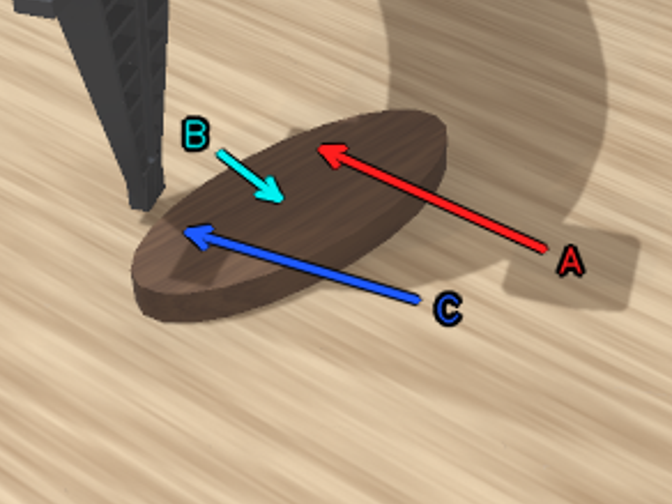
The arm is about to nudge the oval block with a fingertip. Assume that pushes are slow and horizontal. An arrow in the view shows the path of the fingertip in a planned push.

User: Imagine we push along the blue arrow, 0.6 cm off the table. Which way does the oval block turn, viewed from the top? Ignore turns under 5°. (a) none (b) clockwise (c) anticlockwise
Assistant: b
